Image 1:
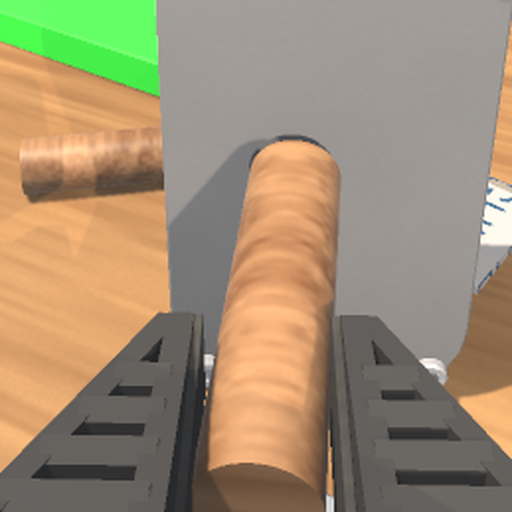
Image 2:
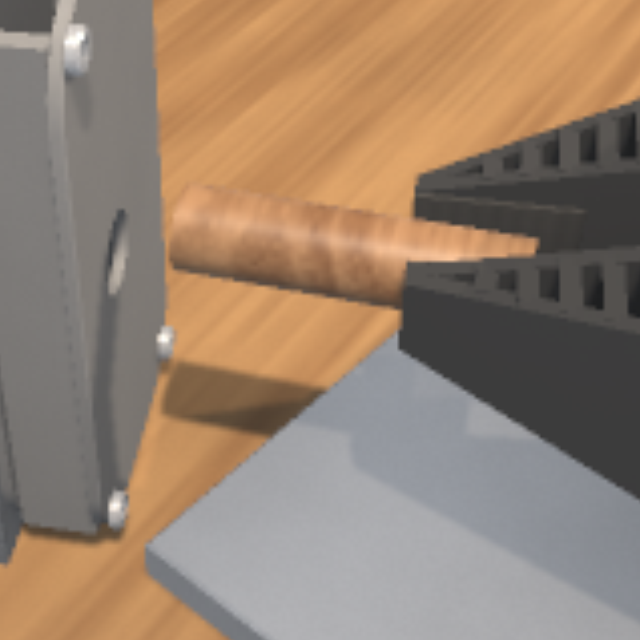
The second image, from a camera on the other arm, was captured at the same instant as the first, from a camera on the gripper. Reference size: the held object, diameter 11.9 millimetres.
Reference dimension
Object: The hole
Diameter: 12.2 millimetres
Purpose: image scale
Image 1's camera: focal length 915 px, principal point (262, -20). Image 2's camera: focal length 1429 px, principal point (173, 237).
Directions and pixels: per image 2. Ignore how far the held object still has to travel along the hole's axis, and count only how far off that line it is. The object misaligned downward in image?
No

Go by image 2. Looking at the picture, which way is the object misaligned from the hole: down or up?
Up

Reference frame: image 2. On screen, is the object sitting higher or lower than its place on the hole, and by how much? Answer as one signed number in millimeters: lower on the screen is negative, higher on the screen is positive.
+4.4 mm

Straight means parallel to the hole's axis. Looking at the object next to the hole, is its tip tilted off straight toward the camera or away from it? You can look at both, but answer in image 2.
Its tip is tilted off away from the camera.

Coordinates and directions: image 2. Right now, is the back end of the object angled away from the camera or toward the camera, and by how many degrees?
Toward the camera, 3.9 degrees

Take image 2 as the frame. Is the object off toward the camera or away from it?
toward

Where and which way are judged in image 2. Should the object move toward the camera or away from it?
away

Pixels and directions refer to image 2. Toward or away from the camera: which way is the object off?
Toward the camera

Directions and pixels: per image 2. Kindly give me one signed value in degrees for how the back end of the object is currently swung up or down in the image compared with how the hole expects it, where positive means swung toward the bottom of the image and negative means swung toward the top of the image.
+3.5°

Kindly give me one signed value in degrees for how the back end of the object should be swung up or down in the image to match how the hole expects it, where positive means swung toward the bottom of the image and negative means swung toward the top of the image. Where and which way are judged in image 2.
-3.5°

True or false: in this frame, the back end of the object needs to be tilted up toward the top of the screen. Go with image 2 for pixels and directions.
True
